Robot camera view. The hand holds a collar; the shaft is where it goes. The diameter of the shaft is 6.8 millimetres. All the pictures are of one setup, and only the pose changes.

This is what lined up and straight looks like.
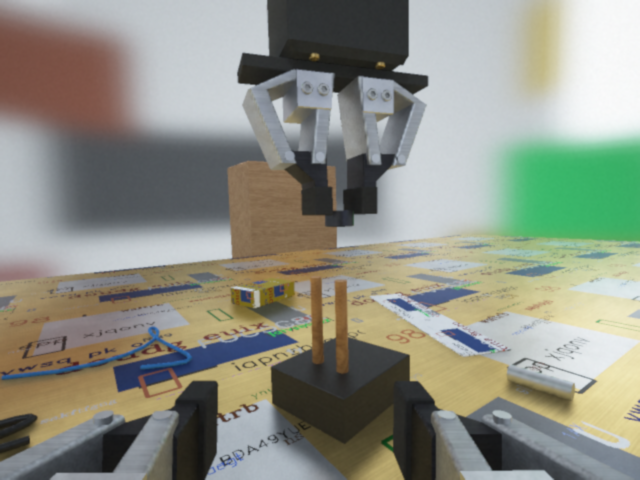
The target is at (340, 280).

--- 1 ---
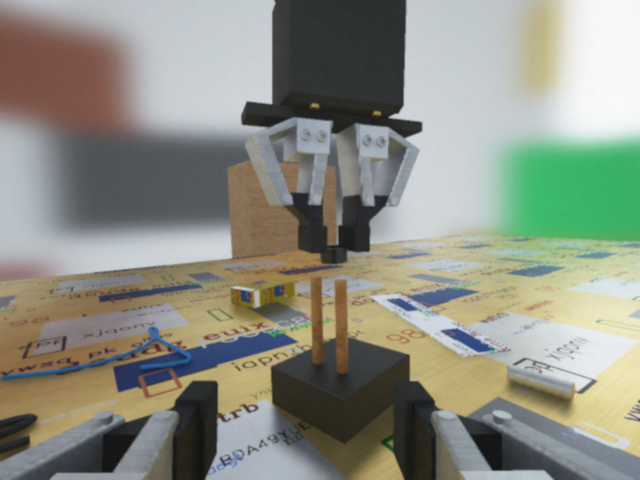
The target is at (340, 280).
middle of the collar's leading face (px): (334, 261)

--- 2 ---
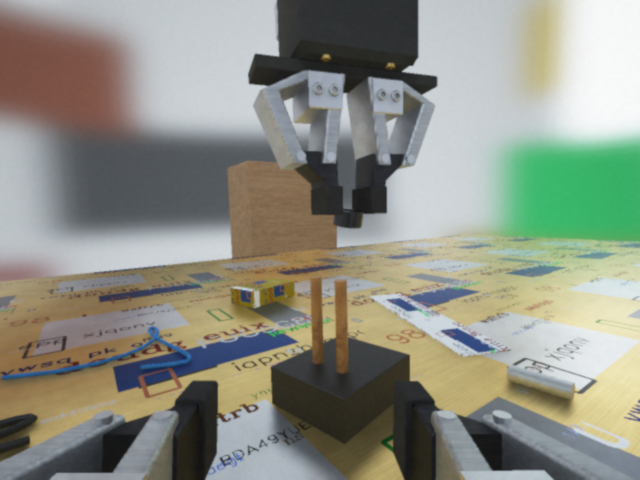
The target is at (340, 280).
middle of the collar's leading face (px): (347, 225)

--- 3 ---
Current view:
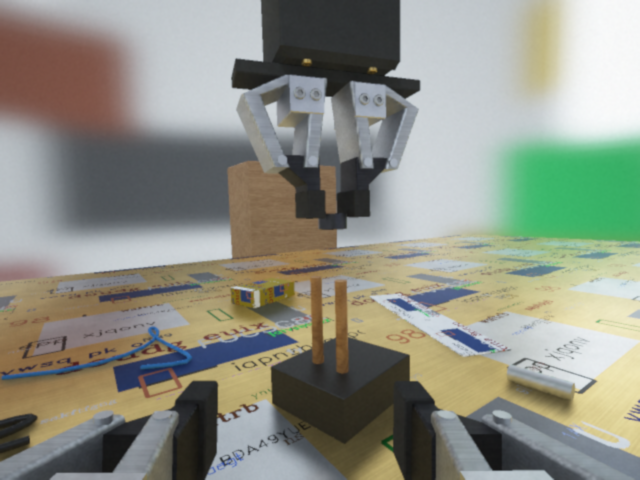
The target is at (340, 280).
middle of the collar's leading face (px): (332, 229)

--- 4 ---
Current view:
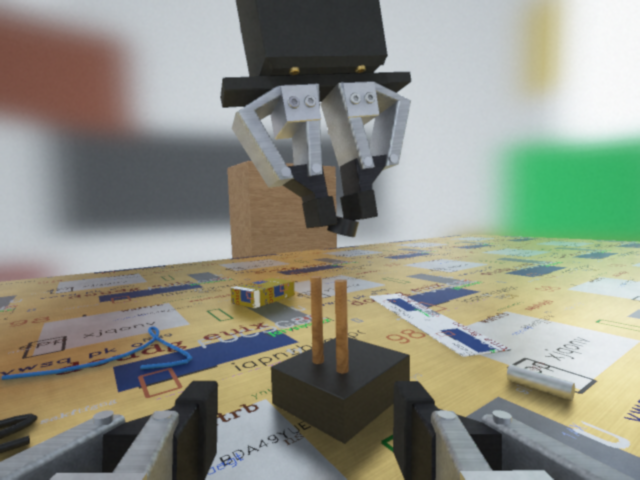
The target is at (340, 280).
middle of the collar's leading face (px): (340, 233)

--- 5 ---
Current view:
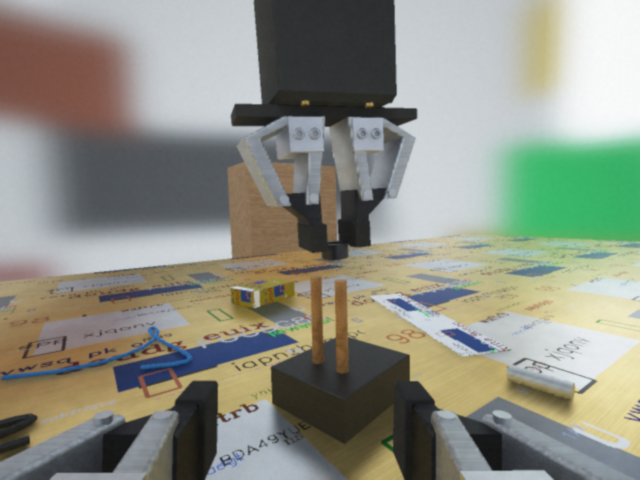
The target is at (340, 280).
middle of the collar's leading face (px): (335, 257)

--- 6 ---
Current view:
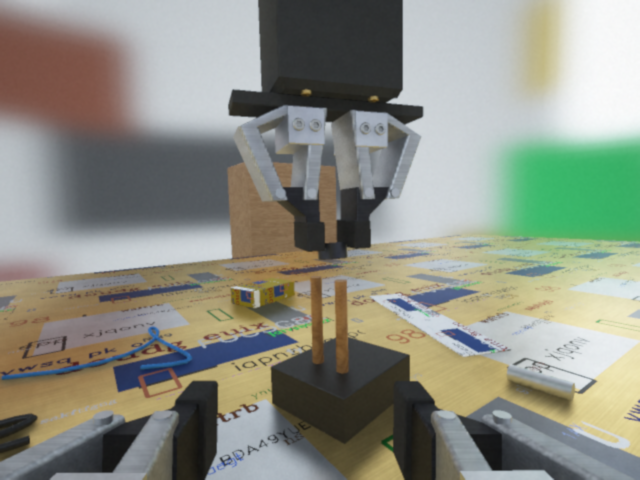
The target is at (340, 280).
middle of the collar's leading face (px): (333, 259)

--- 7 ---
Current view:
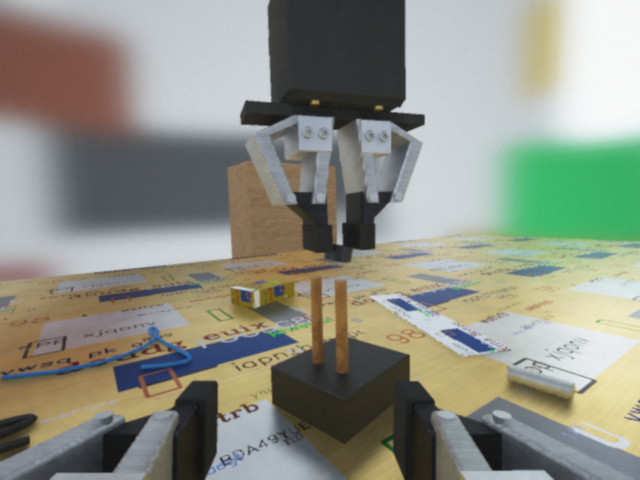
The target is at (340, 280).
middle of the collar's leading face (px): (337, 260)
